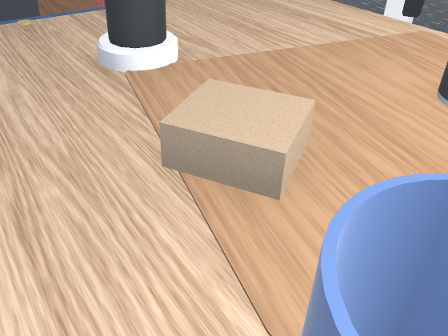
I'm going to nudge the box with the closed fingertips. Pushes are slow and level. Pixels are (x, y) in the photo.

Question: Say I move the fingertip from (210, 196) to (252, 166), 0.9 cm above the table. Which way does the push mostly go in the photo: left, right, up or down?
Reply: right

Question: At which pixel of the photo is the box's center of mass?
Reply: (240, 132)

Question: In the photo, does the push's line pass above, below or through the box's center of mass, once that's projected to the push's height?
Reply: Below it

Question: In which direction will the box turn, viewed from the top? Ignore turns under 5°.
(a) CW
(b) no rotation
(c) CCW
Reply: c
